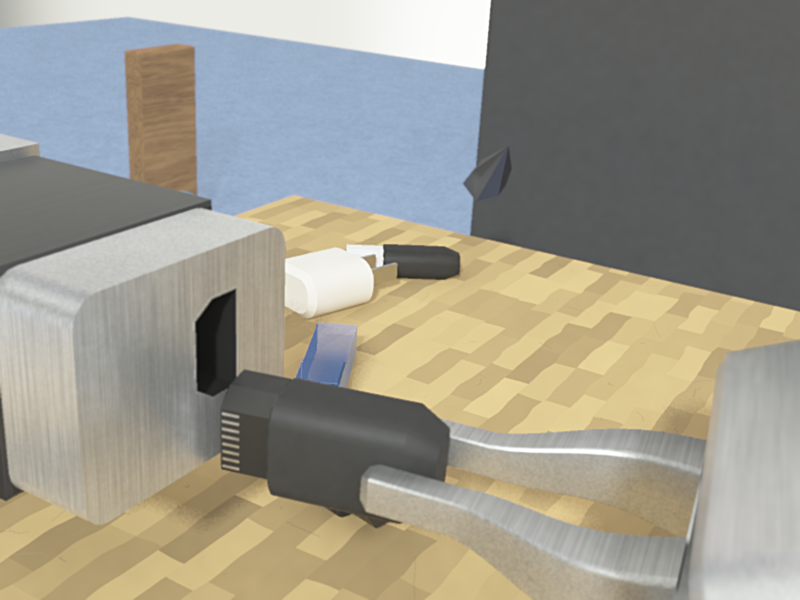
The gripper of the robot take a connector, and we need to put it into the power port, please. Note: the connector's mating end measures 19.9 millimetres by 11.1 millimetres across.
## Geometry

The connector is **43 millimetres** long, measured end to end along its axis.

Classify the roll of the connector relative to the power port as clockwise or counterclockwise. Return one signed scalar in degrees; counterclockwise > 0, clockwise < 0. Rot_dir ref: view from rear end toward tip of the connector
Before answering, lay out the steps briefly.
Across its tip, its midline runs from (231, 381) to (231, 466)
Matched to the power port, that would run from (232, 380) to (230, 468)
So it's rolled about 3° counterclockwise
Final answer: +3
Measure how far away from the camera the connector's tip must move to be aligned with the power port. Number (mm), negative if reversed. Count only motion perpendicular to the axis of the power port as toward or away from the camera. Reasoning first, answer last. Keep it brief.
Tip at (231, 425), power port at (216, 346)
Gap along the axis ≈ 1.9 mm
Pushed straight in, it lands at (224, 422)
Its miss has a component of 34.1 px away from the camera
Scale that way ≈ 3.01 px/mm
Offset = 34.1 / 3.01 = 11.3 mm
Final answer: -11.3
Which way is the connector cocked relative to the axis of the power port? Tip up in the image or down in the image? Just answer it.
Down
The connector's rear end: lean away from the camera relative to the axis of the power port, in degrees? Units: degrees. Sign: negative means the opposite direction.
+14
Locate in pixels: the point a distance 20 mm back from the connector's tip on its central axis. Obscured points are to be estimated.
(326, 445)
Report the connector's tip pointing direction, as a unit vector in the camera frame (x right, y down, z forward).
[-0.96, -0.17, 0.22]
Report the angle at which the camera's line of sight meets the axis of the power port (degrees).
53
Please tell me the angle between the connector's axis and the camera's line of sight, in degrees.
70
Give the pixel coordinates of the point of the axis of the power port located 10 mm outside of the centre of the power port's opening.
(257, 360)
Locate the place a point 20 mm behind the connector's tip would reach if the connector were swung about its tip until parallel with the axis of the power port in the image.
(313, 456)
